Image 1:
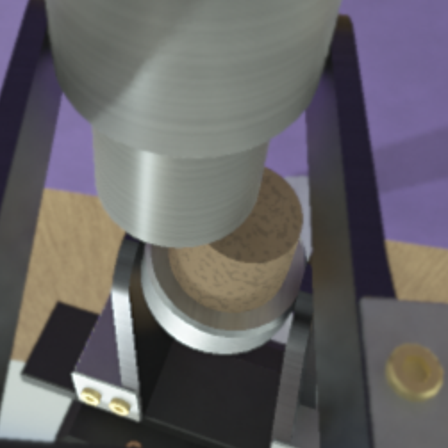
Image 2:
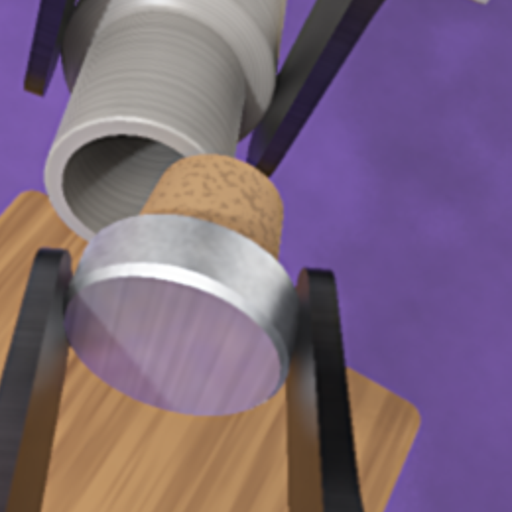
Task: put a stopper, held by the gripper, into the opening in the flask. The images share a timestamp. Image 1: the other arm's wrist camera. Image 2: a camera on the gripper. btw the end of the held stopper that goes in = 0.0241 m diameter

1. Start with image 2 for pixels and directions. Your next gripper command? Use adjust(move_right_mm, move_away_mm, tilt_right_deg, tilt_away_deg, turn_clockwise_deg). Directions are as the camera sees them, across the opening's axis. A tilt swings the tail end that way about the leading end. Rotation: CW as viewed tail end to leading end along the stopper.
adjust(-14.1, 3.2, 6, -3, 0)
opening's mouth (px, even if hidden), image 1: [177, 176]
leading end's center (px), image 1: [247, 210]
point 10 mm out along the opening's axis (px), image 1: [175, 204]
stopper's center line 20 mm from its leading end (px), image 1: [227, 255]
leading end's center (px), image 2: [219, 205]
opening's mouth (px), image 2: [134, 194]
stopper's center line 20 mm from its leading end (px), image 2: [188, 296]
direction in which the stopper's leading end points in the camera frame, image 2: [0.27, -0.77, 0.58]
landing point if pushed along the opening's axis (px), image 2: [220, 199]
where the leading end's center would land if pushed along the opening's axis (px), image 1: [248, 206]
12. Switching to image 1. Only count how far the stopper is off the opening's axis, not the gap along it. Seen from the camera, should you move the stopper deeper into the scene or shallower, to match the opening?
Deeper
